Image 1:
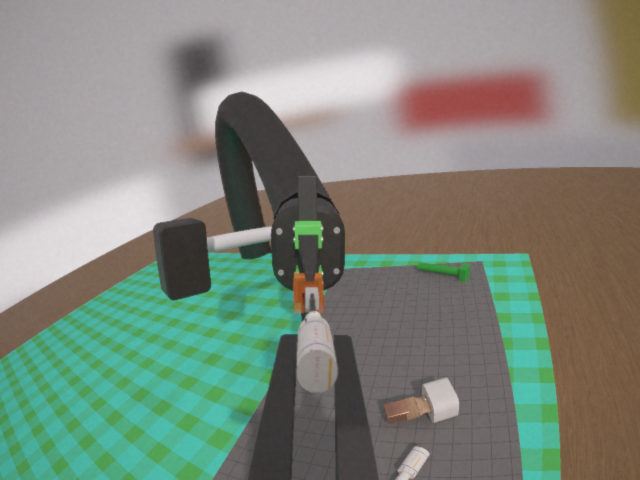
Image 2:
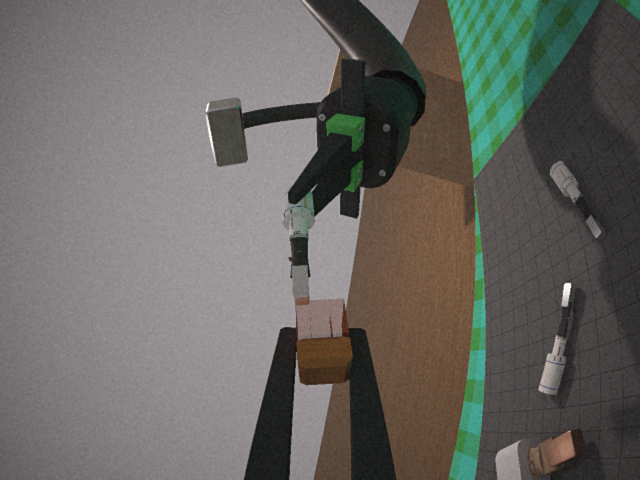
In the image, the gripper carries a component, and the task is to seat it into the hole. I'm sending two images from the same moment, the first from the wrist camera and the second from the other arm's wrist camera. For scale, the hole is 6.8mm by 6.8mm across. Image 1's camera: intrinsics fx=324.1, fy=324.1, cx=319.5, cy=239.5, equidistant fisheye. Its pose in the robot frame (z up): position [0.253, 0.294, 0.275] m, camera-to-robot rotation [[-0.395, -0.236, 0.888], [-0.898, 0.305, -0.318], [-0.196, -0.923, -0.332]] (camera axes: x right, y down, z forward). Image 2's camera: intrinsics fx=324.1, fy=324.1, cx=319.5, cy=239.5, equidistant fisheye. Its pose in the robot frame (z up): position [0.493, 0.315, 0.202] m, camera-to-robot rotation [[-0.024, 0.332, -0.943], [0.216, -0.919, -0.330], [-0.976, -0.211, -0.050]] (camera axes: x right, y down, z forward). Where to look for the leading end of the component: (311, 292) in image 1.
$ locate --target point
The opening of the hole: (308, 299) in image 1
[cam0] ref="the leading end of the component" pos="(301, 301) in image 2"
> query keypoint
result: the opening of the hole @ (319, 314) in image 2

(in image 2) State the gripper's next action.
Shift the component 6 mm right and 1 mm to the near side. Then push it straight in.
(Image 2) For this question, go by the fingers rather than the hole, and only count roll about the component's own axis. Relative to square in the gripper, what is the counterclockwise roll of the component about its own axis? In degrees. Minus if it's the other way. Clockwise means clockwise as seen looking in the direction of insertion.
0
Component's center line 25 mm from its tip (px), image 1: (312, 311)
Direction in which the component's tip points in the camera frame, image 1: [-0.05, -0.17, 0.99]
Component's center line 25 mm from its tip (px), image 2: (299, 255)
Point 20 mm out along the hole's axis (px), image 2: (316, 273)
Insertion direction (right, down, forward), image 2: [0.07, 0.64, -0.76]
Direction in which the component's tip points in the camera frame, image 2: [0.07, 0.64, -0.76]
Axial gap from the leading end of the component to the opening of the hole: 7 mm
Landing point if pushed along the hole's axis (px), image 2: (302, 317)
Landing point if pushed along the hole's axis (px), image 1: (311, 287)
